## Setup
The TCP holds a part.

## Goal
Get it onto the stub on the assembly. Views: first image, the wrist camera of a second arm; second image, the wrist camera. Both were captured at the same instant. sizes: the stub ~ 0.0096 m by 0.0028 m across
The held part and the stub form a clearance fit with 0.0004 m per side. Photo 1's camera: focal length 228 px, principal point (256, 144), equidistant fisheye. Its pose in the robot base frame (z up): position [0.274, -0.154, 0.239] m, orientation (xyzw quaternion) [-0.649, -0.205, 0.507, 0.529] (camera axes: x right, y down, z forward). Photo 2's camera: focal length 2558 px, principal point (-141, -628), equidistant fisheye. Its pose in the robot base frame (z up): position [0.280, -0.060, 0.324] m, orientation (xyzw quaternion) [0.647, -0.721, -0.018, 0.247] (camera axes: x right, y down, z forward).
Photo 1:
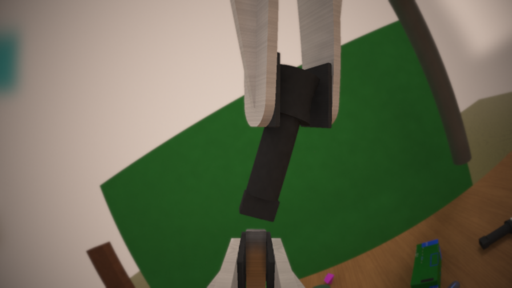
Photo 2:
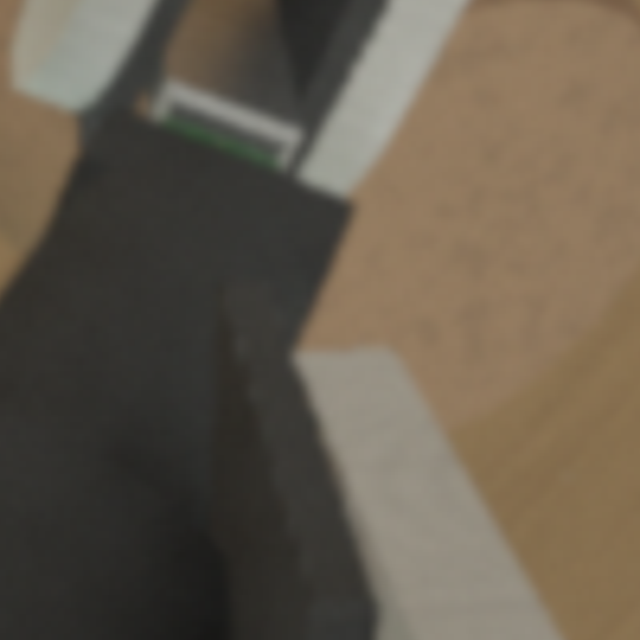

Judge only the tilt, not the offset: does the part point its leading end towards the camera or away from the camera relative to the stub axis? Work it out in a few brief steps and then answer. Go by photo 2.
Leading end at (209, 217)
30 mm back along its center line: (93, 419)
If it were straight, that would be at (239, 490)
The difference has a component of 74.7 px towards the camera
At about 15.65 px/mm, that's 74.7 / 15.65 = 4.8 mm
Its back end leans asin(4.8 / 30) = 9° that way, so its leading end points away from the camera
Final answer: Away
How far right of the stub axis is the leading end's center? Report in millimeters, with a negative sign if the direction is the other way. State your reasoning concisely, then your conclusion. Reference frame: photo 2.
Leading end at (209, 217), stub at (226, 130)
Gap along the axis ≈ 5.8 mm
Pushed straight on, it lands at (204, 174)
Its miss has a component of 27.4 px left
Scale that way ≈ 15.68 px/mm
Offset = 27.4 / 15.68 = 1.7 mm
Final answer: -1.7
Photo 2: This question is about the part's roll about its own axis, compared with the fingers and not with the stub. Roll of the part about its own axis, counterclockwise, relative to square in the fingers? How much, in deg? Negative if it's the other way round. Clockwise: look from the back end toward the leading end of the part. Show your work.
Across its leading end, its midline runs from (88, 166) to (331, 267)
Square in the fingers, that would run from (80, 206) to (341, 227)
So it's rolled about 20° clockwise
Final answer: -20
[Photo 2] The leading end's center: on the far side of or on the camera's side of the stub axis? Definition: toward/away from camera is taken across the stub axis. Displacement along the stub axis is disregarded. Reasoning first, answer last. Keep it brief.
Photo 2: leading end at (209, 217), stub at (226, 130)
Photo 1: leading end at (255, 215), stub at (256, 228)
Let g be the gap along the axis, d the offset away from photo 2's camera, and s the offset to the right in photo 2
s ≈ -1.7 mm
In photo 2 it looks 5.3 mm out along the axis: 0.46 g + 0.89 d + 0.01 s = 5.3
In photo 1 it looks 6.6 mm out along the axis: 0.95 g + 0.26 d - 0.16 s = 6.6
Solving: g = 5.9 mm, d = 2.9 mm
Final answer: Far side
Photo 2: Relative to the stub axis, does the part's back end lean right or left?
Left
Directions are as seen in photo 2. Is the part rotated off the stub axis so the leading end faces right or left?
Right
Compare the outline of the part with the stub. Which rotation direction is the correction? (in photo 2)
Clockwise
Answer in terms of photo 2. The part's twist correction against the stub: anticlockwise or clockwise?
The twist correction is clockwise.
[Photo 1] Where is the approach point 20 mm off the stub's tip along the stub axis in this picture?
(256, 187)
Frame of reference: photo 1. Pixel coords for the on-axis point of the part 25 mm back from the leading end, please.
(270, 165)
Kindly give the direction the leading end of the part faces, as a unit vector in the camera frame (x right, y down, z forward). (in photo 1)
[-0.28, 0.96, -0.05]
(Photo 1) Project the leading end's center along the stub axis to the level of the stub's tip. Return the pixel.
(255, 226)
